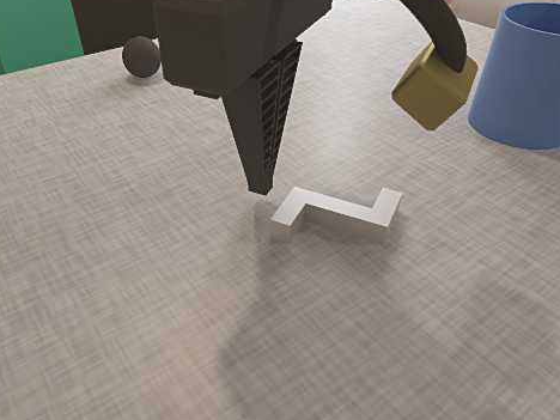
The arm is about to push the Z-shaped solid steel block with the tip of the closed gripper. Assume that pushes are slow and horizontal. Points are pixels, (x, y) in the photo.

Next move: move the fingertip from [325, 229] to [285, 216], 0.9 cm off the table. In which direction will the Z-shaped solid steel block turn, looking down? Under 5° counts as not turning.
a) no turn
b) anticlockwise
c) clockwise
c

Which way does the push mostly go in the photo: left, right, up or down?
left
